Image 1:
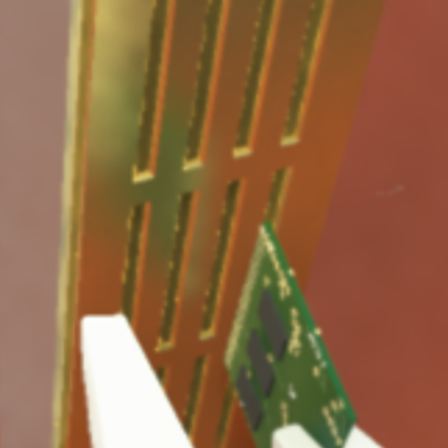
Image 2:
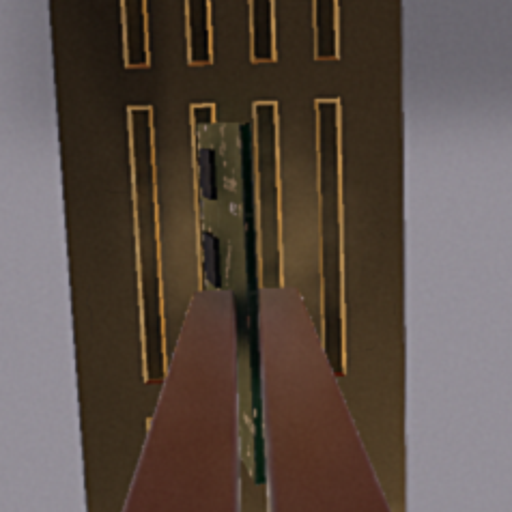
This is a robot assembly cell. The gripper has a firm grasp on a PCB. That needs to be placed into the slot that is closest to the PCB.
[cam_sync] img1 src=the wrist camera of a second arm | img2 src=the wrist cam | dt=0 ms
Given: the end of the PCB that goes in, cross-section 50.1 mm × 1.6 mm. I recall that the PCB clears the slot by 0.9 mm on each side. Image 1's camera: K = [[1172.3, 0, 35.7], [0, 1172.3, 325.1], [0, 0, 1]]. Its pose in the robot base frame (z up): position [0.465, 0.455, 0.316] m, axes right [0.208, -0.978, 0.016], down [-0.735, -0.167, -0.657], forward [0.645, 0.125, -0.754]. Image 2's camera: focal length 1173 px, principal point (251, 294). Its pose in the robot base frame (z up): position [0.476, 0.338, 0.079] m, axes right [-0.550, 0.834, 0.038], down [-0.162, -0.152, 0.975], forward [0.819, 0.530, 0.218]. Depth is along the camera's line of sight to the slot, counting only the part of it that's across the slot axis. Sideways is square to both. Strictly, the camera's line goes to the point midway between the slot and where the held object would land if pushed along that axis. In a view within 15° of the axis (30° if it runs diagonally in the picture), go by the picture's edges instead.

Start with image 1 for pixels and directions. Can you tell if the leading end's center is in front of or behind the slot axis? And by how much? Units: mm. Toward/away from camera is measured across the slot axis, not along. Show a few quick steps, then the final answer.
Leading end at (244, 295), slot at (221, 264)
Gap along the axis ≈ 11.6 mm
Pushed straight in, it lands at (221, 260)
Its miss has a component of 2.9 px toward the viewer
Scale that way ≈ 2.49 px/mm
Offset = 2.9 / 2.49 = 1.2 mm
Final answer: in front, 1.2 mm

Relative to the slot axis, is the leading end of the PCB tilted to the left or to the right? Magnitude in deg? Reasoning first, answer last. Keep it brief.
Leading end at (244, 295)
30 mm back along its center line: (288, 402)
If it were straight, that would be at (309, 392)
The difference has a component of 23.0 px to the left
At about 4.75 px/mm, that's 23.0 / 4.75 = 4.8 mm
Its back end leans asin(4.8 / 30) = 9° that way, so its leading end points to the right
Final answer: right, 9°

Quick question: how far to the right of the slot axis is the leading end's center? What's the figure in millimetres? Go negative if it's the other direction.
+0.6
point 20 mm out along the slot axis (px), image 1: (261, 324)
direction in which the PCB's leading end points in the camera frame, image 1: [-0.21, -0.78, 0.59]
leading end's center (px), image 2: (208, 264)
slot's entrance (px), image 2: (209, 246)
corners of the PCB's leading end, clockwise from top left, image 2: (196, 126), (205, 126), (219, 397), (210, 398)
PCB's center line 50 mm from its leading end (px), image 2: (252, 307)
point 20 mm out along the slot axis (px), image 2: (206, 266)
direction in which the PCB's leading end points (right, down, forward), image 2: [-0.16, -0.14, 0.98]
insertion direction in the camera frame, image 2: [-0.01, -0.22, 0.98]
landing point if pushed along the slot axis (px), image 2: (209, 252)

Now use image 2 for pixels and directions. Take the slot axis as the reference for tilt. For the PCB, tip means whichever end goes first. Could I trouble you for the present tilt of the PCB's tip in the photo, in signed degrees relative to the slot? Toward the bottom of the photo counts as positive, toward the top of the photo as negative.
+4°

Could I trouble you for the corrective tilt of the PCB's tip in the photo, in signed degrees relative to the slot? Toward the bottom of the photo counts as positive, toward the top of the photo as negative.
-4°
